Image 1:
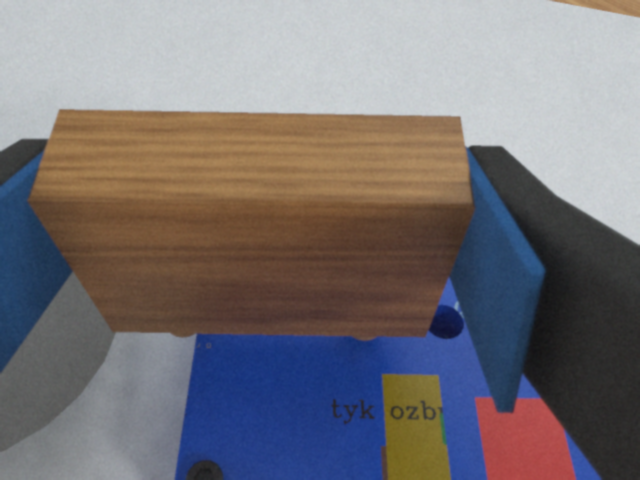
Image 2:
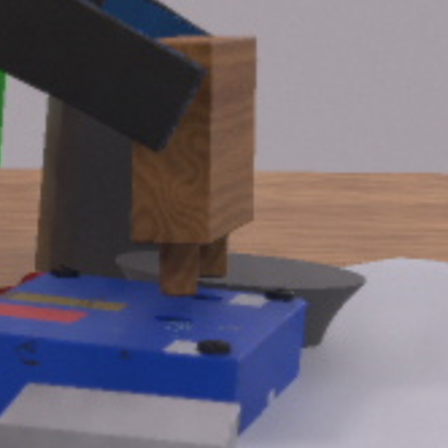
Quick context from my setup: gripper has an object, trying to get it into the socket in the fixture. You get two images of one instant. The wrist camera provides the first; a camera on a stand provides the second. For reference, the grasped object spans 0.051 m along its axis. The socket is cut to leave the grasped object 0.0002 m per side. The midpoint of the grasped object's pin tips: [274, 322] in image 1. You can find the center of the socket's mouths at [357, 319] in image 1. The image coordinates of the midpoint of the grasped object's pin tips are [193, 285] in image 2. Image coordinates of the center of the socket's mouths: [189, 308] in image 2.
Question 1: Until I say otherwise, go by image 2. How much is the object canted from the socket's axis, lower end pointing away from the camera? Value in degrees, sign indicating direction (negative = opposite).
-1.3

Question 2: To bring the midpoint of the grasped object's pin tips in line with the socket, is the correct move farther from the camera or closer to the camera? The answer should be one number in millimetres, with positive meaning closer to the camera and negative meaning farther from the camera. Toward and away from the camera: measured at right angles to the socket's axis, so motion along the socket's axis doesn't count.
17.1

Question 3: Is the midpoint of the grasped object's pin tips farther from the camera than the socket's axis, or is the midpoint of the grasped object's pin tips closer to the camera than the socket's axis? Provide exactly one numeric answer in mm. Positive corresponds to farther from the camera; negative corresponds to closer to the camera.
17.1

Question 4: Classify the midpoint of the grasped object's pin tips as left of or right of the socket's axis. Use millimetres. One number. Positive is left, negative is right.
-0.5

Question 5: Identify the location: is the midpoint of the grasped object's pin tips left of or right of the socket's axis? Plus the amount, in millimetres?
Right, 0.5 mm
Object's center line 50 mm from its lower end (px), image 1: [256, 158]
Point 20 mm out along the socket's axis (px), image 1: [365, 263]
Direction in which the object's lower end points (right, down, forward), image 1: [-0.01, 0.55, 0.83]
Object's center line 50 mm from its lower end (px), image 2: [197, 43]
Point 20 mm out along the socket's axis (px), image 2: [198, 210]
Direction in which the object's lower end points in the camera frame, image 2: [0.00, 0.97, 0.23]
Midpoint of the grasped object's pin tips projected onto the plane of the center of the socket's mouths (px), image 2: [192, 296]
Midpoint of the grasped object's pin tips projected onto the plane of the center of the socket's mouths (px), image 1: [275, 328]

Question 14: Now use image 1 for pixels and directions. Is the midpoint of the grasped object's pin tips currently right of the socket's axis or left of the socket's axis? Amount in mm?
Left, 16.9 mm

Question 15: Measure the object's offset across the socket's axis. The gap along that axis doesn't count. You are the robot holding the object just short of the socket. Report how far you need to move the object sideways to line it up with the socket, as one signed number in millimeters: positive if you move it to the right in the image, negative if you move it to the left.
+16.9 mm
